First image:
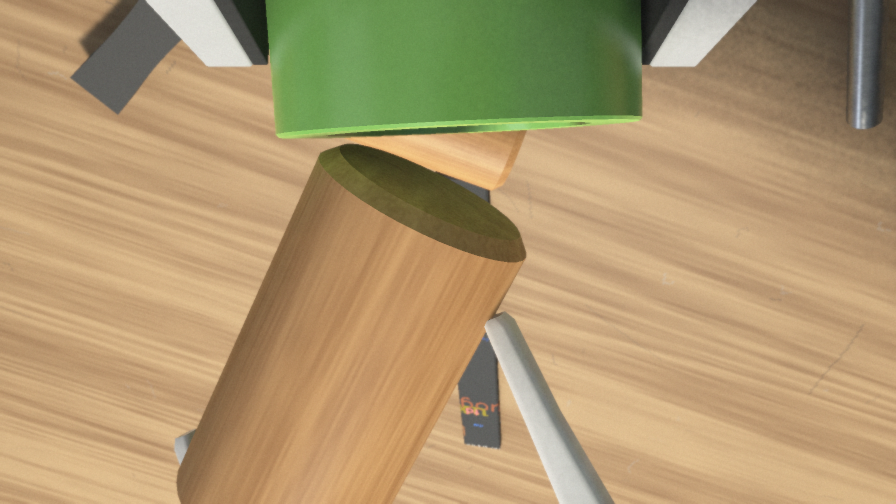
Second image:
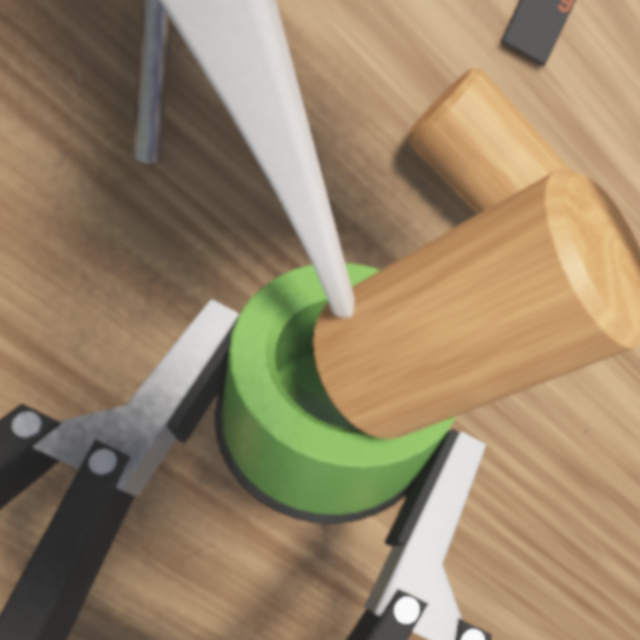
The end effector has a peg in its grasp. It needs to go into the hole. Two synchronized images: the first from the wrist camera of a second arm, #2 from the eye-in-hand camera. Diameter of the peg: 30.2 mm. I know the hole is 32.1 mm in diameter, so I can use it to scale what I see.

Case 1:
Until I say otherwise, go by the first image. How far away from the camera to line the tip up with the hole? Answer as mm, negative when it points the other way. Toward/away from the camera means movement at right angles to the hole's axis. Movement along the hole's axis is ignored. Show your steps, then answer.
The first image: tip at (431, 190), hole at (458, 129)
The second image: tip at (369, 366), hole at (356, 355)
Let g be the gap along the axis, d the offset away from the first image's camera, and s the offset to the right in the first image
s ≈ -4.0 mm
In the first image it looks 7.6 mm out along the axis: 1.0 g + 0.02 d = 7.6
In the second image it looks -1.1 mm out along the axis: 0.55 g + 0.83 d + 0.11 s = -1.1
Solving: g = 7.7 mm, d = -5.9 mm
Final answer: 5.9

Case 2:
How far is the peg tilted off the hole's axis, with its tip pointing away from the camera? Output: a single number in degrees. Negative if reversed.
-10
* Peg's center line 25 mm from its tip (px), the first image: (353, 347)
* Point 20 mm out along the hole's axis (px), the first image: (465, 273)
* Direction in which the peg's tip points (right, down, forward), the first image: [0.44, -0.86, -0.26]
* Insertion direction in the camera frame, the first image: [-0.05, -0.99, -0.13]
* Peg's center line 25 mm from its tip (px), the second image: (467, 320)
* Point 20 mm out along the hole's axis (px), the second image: (378, 299)
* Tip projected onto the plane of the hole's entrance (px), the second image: (361, 385)
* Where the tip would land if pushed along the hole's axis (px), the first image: (428, 130)
